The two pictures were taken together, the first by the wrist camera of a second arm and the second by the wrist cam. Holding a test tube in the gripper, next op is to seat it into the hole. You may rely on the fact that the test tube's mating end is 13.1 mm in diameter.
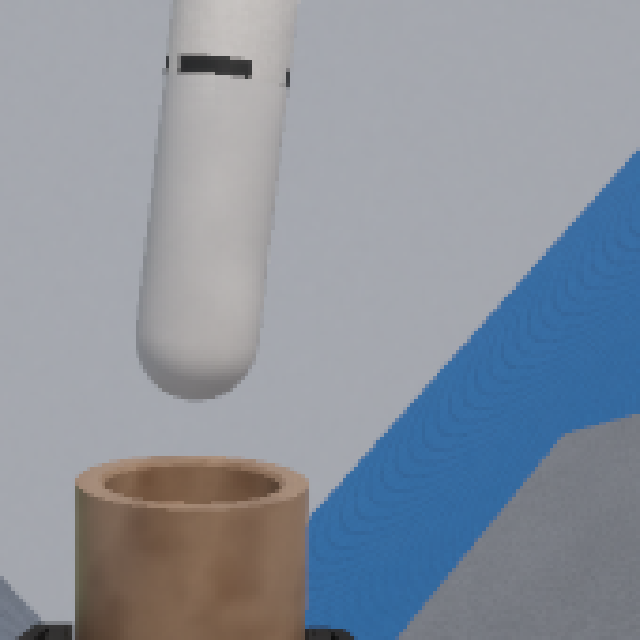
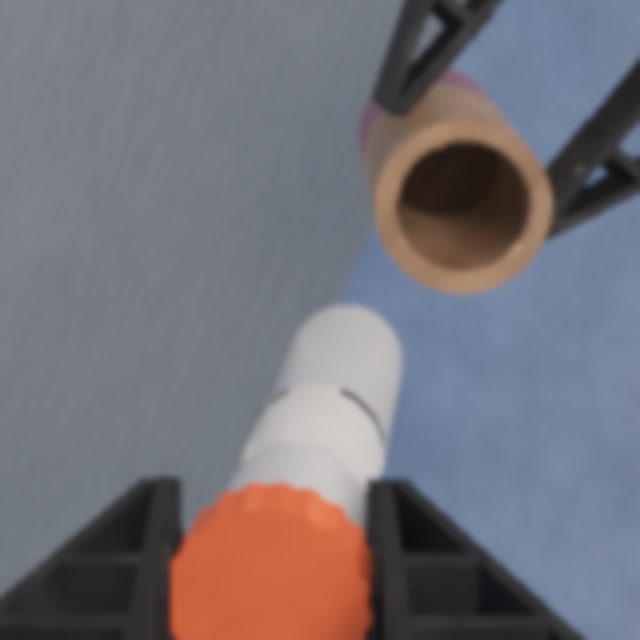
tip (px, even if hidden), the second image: [351, 345]
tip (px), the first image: [189, 399]
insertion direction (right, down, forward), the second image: [-0.01, -0.14, 0.99]
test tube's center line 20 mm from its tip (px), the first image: [211, 210]
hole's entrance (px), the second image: [463, 207]
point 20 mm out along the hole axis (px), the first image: [195, 263]
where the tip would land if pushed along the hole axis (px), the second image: [350, 336]
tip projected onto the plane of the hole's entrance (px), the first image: [189, 433]

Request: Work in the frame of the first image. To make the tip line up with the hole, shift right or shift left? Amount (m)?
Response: 0.0004 m right
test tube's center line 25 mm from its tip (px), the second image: [328, 417]

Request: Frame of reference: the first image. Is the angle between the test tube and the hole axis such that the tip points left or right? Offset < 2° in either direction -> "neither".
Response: left

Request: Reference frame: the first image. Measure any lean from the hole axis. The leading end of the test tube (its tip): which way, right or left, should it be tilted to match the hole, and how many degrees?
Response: Right, 6°

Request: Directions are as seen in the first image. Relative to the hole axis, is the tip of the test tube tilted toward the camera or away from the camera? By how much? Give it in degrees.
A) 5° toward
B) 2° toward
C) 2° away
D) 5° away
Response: A
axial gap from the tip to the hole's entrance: 0.0037 m
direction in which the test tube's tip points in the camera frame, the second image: [0.12, -0.14, 0.98]
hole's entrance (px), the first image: [192, 480]

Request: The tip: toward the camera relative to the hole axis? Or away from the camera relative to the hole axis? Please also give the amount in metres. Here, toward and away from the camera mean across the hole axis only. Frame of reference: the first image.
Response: 0.0211 m away

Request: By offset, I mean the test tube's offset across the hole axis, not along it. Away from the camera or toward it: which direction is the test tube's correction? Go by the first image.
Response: Toward the camera.
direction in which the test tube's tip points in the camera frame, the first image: [-0.11, 0.99, 0.01]
